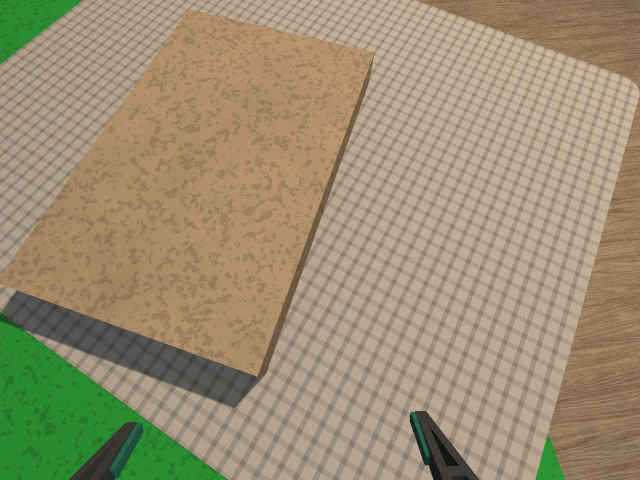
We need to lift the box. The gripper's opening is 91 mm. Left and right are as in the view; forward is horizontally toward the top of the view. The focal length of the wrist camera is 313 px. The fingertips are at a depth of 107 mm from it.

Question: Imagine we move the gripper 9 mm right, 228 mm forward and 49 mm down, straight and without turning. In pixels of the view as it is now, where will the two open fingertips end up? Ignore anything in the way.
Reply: (251, 62) and (373, 59)

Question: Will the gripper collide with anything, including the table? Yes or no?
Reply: Yes

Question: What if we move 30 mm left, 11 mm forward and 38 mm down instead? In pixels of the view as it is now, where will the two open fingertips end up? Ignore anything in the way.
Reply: (125, 384) and (321, 377)

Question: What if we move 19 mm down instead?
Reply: (167, 416) and (396, 408)

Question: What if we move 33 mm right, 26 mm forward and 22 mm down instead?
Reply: (258, 347) and (465, 339)
